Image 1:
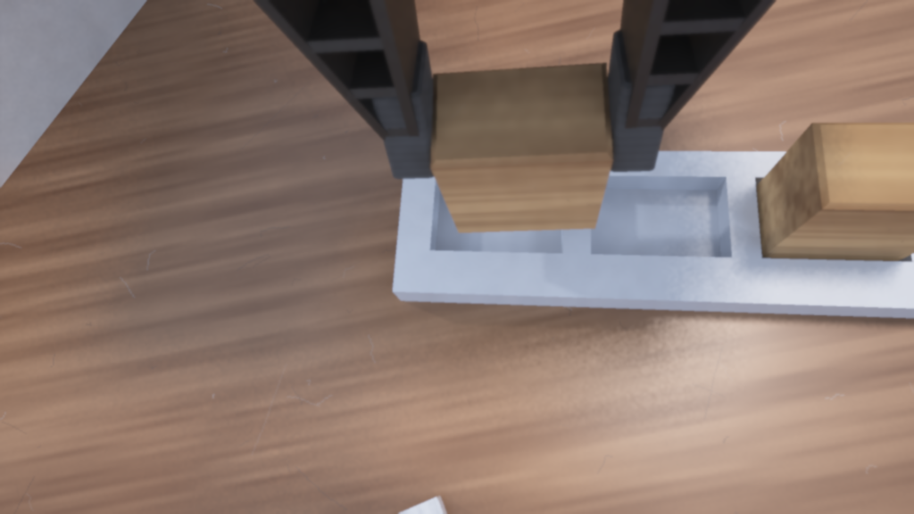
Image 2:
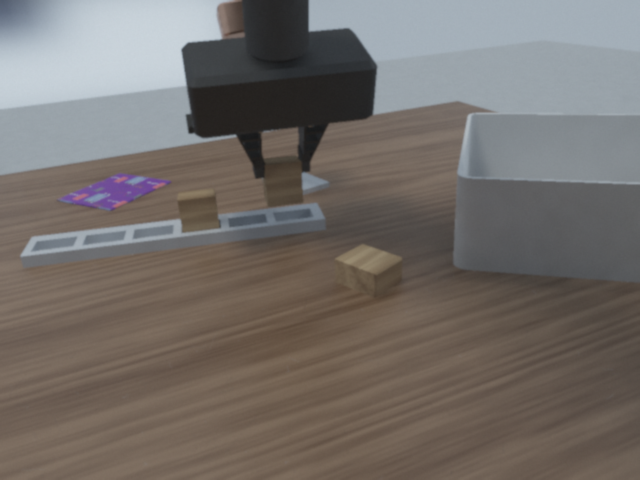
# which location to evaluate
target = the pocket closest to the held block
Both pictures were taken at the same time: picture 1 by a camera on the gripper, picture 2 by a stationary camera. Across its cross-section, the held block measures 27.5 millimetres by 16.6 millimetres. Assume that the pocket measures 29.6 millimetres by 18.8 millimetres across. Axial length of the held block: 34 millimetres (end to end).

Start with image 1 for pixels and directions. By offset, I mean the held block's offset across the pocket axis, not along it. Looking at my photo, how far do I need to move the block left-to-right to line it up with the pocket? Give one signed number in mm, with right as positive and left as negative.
-6.4 mm
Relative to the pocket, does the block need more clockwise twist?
Yes.
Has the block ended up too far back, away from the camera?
No
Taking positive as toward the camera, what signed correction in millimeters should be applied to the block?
-1.0 mm
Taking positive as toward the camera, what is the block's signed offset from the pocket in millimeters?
+1.0 mm
